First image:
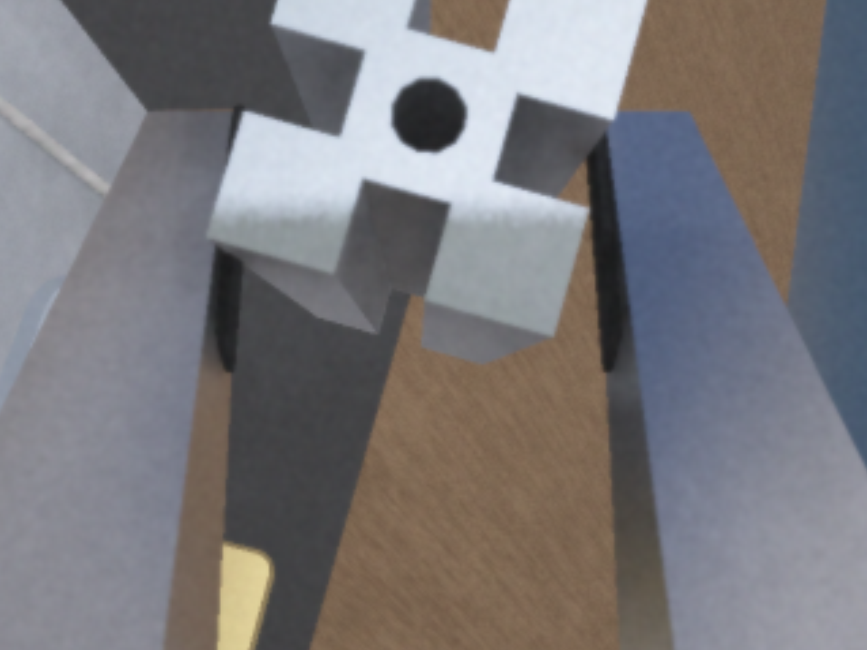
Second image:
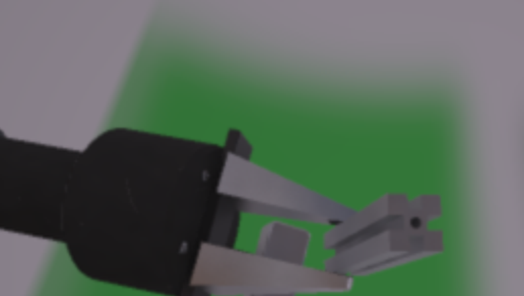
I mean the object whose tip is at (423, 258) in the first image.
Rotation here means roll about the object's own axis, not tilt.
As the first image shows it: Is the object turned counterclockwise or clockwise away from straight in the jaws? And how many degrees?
Clockwise, 16°

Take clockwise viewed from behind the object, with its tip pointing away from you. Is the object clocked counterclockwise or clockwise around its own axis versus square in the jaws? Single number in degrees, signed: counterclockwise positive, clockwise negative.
-16

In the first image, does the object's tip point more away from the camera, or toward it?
Away

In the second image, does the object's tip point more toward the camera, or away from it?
Toward
